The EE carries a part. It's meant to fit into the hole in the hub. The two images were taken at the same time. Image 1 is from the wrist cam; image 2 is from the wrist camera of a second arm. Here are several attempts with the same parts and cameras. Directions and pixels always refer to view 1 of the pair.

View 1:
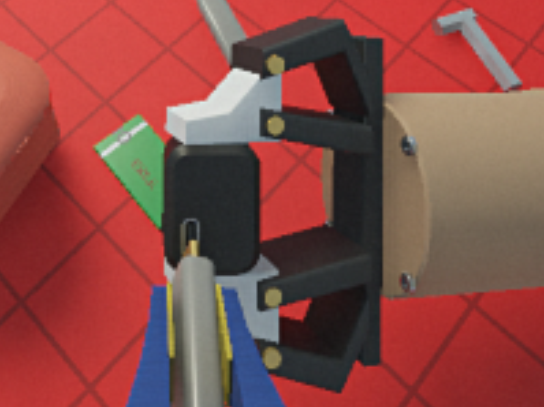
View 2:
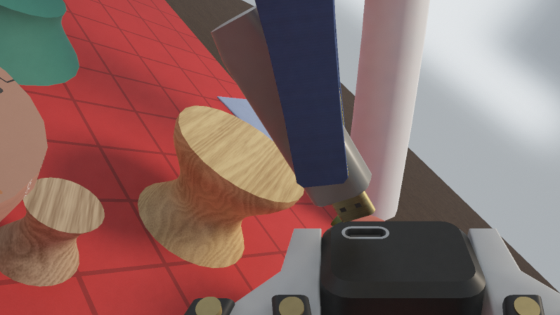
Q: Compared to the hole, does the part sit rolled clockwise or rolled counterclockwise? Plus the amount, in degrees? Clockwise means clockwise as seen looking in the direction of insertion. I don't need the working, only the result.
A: Clockwise, 15°
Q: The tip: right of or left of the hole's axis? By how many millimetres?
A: Left, 0.7 mm
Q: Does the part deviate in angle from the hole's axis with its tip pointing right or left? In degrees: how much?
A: Right, 8°

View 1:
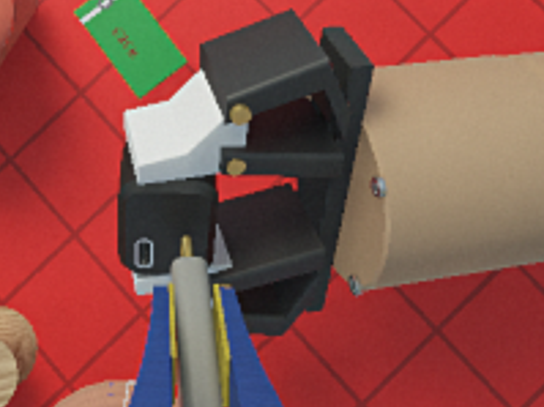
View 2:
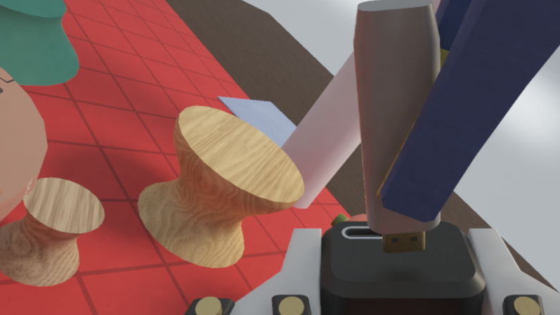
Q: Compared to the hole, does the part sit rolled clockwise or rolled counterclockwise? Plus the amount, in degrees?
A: 0°
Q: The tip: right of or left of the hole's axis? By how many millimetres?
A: Right, 10.3 mm
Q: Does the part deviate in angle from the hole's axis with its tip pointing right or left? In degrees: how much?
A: Left, 3°

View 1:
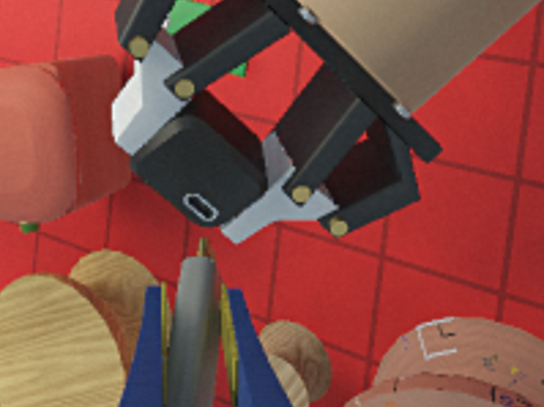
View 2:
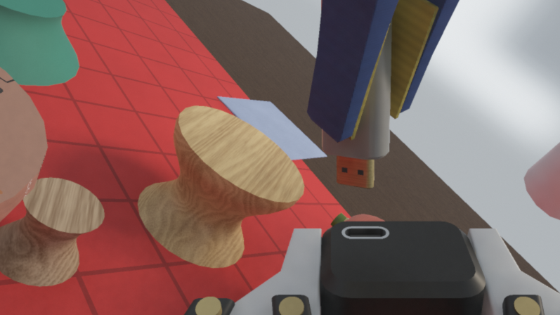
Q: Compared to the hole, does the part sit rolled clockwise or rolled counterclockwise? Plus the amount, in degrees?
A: Clockwise, 28°
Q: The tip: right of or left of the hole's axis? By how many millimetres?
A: Right, 1.6 mm
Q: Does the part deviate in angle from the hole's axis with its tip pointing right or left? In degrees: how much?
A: Right, 8°

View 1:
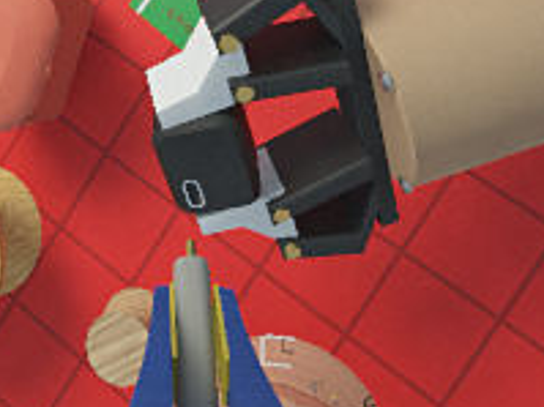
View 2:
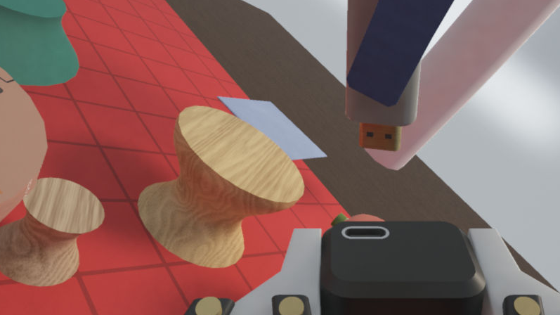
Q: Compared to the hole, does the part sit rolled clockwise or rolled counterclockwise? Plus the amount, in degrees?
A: Clockwise, 13°
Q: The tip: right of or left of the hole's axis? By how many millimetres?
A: Left, 0.4 mm
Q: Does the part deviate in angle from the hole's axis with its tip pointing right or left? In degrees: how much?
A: Left, 3°
